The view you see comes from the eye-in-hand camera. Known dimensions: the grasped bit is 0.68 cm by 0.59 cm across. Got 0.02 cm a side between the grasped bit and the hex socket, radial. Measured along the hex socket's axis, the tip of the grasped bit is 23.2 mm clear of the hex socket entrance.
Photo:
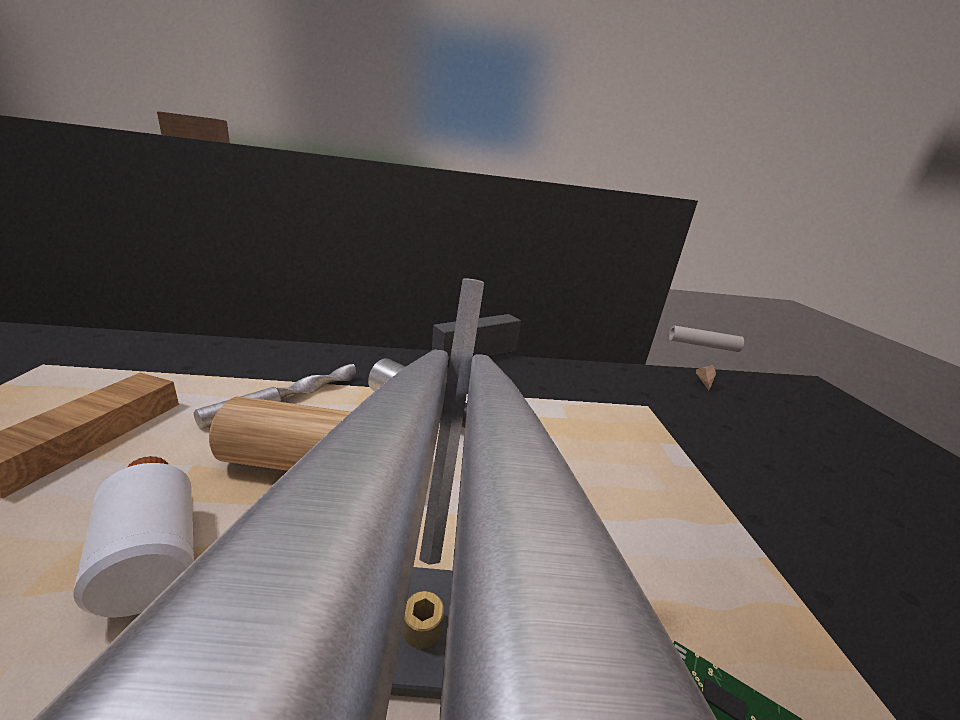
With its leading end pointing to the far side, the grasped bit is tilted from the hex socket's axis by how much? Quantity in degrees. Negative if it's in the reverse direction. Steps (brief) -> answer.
If it were straight, the grasped bit would be seen about 38° from end-on
It's seen about 61° from end-on
Its tail end leans 61 - 38 = 23° to the far side, so its leading end points to the near side
=> -23
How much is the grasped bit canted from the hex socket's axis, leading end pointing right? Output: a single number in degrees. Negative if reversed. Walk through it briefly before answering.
Leading end at [430, 559]
50 mm back along its center line: [457, 382]
If it were straight, that would be at [443, 407]
The difference has a component of 13.9 px right
At about 4.01 px/mm, that's 13.9 / 4.01 = 3.5 mm
Its tail end leans asin(3.5 / 50) = 4° that way, so its leading end points left
=> -4
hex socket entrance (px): [423, 609]
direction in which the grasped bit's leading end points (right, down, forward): [-0.16, 0.99, 0.03]
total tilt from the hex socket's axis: 24°
